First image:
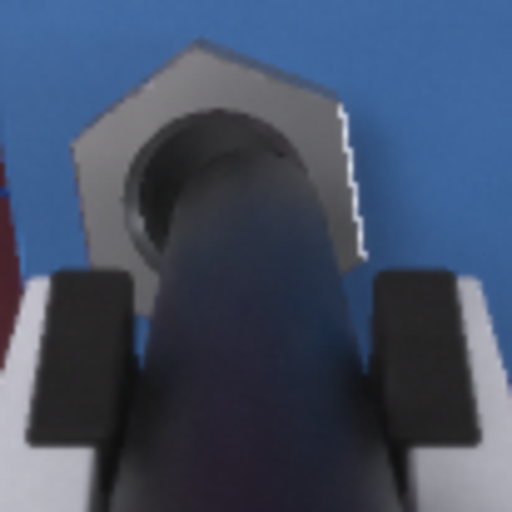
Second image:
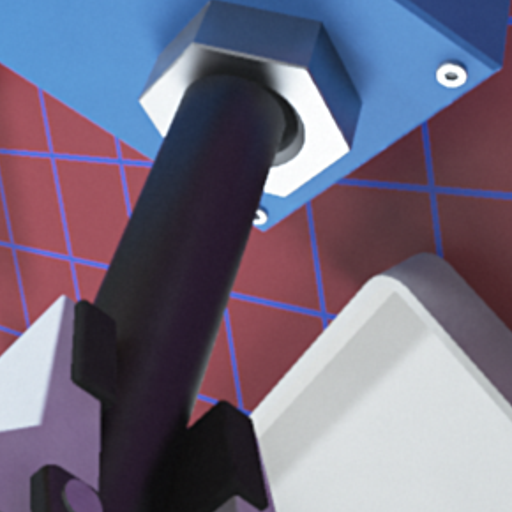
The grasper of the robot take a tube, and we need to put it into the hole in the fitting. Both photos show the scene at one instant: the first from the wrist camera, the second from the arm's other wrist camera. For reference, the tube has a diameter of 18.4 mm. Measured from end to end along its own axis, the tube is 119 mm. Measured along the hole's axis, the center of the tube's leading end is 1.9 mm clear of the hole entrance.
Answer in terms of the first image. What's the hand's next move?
Shift the tube 4 mm to the left and 2 mm toward the top of the picture. Then push it straight in.
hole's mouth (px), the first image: x=217, y=202
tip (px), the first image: x=248, y=225
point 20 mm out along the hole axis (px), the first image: x=213, y=243
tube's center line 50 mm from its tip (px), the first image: x=251, y=359
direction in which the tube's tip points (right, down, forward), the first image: [-0.01, -0.05, 1.00]
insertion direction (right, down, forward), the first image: [0.00, -0.05, 1.00]
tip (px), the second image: x=232, y=114
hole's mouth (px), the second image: x=241, y=125
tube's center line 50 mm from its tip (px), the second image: x=138, y=363
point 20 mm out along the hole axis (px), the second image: x=211, y=211
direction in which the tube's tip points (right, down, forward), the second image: [0.33, -0.69, 0.64]
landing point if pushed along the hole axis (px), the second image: x=234, y=107
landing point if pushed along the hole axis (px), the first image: x=248, y=221
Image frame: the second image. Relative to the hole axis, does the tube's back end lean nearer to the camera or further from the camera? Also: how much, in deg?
0°
